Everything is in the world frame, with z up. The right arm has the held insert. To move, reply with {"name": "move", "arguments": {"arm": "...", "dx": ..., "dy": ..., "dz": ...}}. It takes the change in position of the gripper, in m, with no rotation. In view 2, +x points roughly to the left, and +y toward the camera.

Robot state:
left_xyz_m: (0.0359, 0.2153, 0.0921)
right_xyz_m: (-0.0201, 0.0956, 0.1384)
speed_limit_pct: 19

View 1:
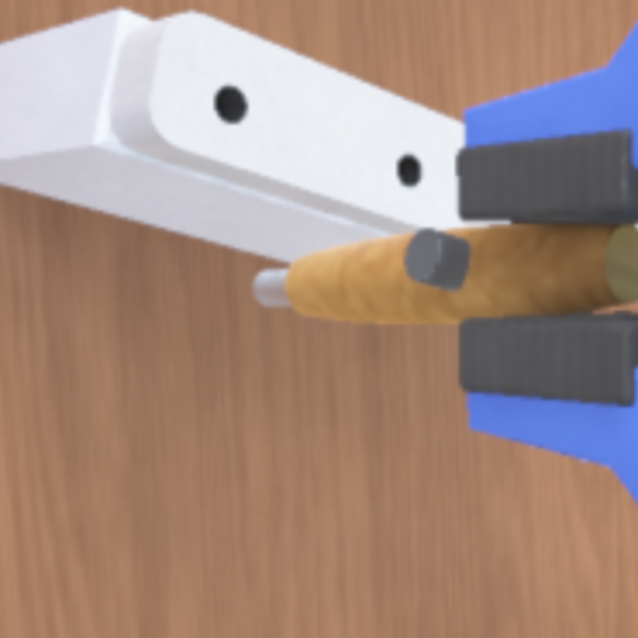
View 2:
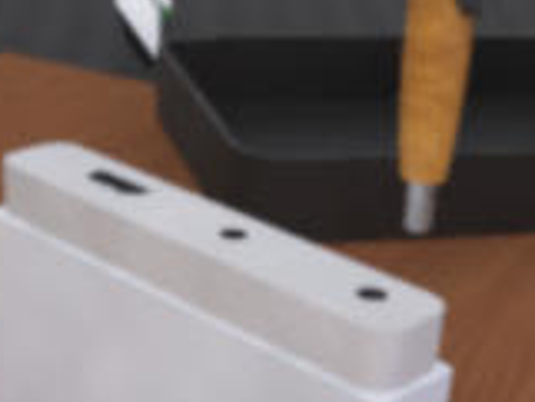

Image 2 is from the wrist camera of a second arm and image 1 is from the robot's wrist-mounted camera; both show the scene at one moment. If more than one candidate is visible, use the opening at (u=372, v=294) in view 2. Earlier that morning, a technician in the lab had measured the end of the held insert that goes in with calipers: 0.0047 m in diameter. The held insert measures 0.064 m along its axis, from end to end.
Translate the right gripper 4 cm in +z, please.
{"name": "move", "arguments": {"arm": "right", "dx": 0.0000, "dy": 0.0000, "dz": 0.0400}}
